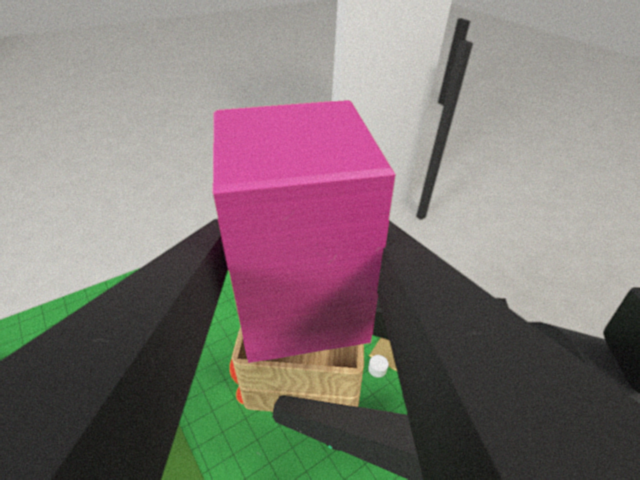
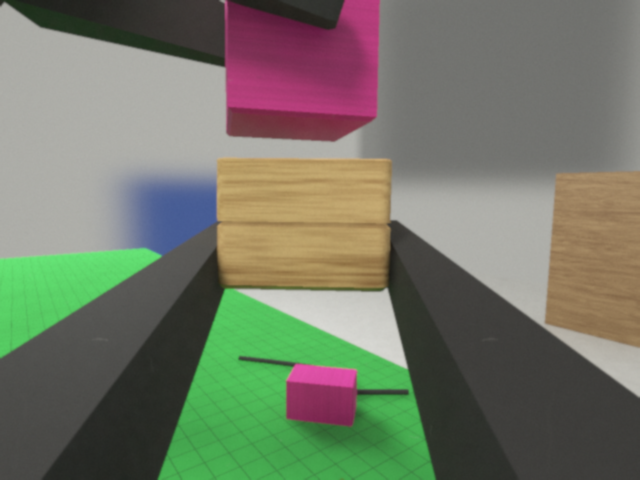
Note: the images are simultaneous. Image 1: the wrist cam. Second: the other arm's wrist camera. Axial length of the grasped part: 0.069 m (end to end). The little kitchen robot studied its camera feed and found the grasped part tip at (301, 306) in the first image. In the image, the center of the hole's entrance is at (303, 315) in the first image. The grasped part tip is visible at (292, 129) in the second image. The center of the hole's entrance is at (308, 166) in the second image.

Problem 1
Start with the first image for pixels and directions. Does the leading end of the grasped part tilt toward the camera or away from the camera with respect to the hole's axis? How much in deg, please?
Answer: 0.0°
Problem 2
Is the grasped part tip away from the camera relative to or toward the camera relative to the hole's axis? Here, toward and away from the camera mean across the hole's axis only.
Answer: Toward
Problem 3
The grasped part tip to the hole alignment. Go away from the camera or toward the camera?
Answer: Away
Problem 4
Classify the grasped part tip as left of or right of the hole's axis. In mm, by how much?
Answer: 0.7 mm left
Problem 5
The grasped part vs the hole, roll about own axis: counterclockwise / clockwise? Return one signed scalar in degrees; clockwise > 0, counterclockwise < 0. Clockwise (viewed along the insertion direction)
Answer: -15.8
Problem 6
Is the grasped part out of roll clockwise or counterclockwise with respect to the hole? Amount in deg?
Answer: 15.8° counterclockwise
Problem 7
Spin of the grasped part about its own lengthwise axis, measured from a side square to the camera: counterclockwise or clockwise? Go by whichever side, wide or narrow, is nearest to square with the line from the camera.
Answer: Counterclockwise
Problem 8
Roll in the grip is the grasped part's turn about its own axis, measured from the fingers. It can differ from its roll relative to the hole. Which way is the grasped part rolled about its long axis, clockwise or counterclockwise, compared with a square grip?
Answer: Counterclockwise
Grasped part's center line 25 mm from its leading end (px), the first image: (299, 258)
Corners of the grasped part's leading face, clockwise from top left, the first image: (245, 276), (340, 263), (366, 342), (252, 361)
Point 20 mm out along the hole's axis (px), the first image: (302, 280)
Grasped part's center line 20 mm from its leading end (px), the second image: (293, 65)
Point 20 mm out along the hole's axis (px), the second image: (309, 102)
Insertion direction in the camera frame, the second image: [-0.01, 1.00, 0.08]
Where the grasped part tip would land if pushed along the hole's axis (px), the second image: (292, 166)
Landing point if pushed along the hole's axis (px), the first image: (302, 326)
